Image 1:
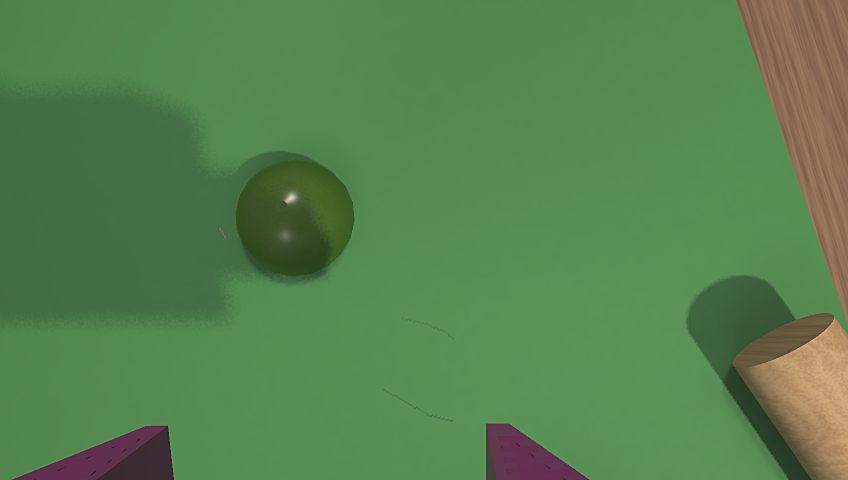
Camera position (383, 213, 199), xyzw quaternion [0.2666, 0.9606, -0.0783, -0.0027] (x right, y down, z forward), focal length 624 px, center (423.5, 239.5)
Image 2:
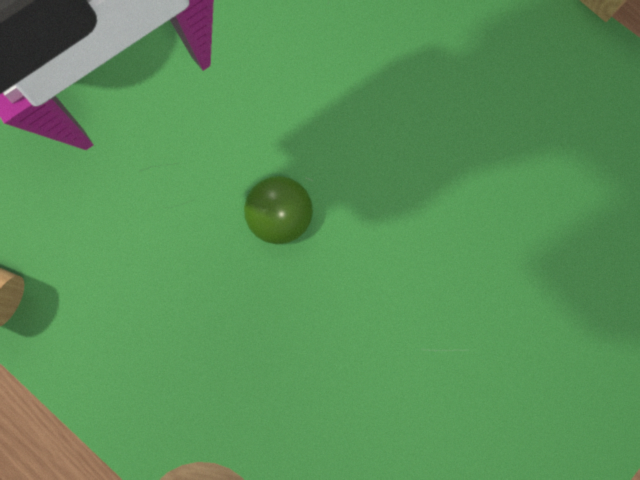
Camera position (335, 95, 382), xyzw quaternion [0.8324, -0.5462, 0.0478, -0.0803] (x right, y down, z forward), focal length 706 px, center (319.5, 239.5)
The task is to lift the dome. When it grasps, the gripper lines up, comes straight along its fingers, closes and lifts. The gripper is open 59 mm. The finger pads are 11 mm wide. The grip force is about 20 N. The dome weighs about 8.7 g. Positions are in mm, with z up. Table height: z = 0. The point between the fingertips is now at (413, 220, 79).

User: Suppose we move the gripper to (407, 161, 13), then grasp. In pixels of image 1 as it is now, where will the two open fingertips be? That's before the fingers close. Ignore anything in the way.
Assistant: (197, 230) and (389, 226)

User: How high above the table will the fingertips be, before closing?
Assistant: 13 mm

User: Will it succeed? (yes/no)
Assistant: no
